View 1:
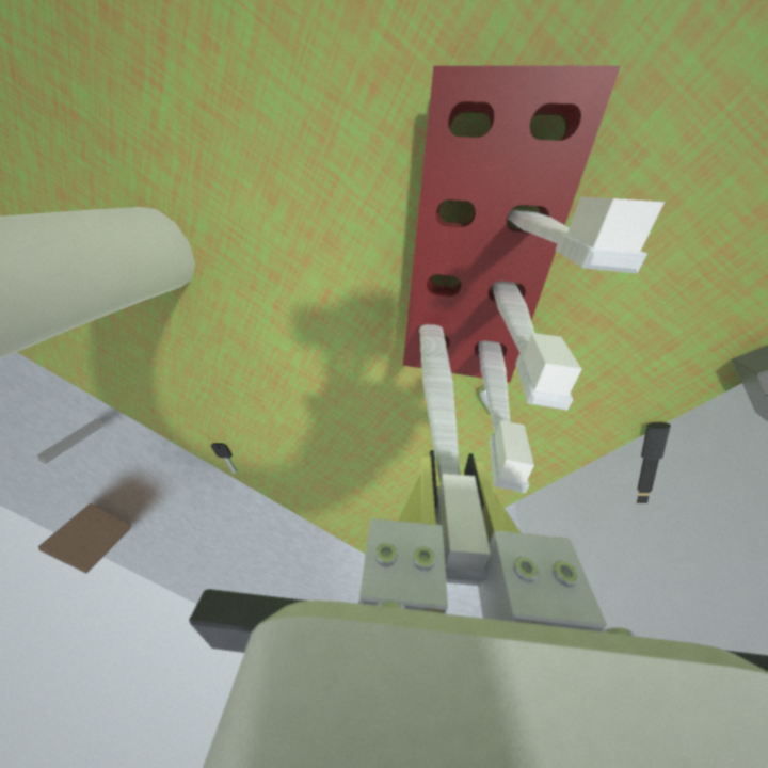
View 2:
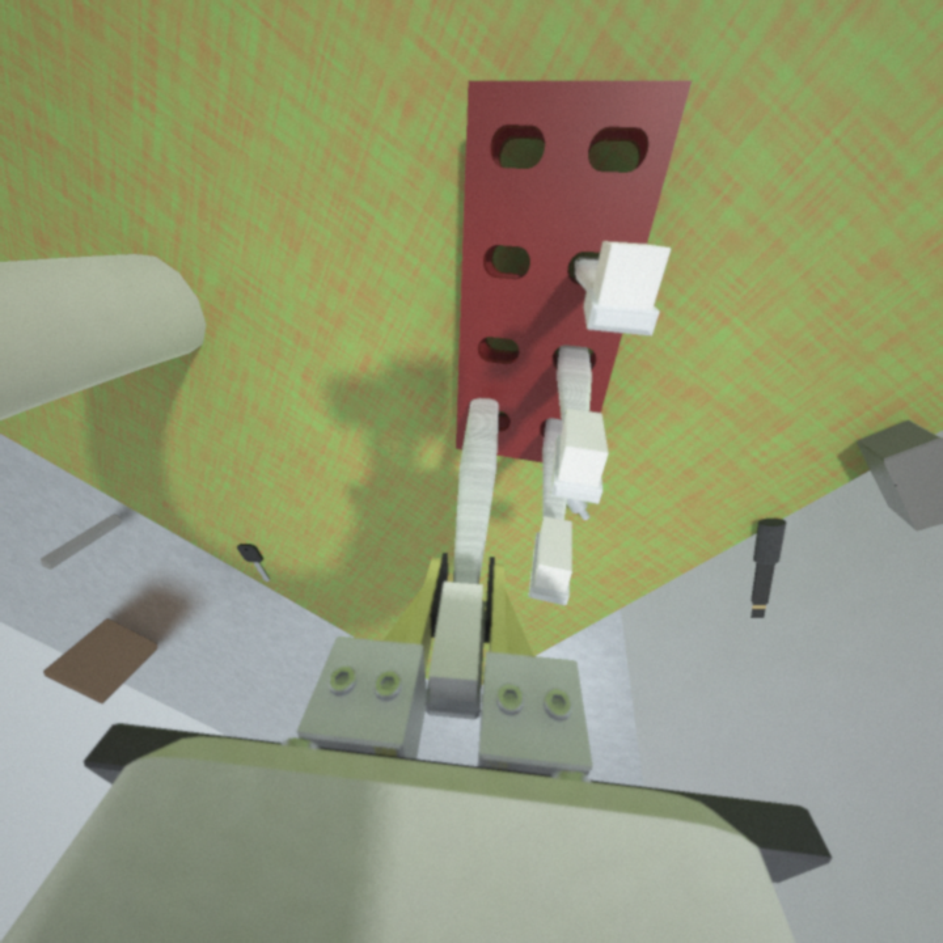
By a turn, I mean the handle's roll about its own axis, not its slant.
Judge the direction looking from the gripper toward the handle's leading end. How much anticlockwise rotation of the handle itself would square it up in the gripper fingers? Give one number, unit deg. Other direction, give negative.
0
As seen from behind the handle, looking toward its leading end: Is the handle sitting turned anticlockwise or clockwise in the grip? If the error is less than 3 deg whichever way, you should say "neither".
neither
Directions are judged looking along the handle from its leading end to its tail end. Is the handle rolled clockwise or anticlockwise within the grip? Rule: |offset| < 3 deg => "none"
none
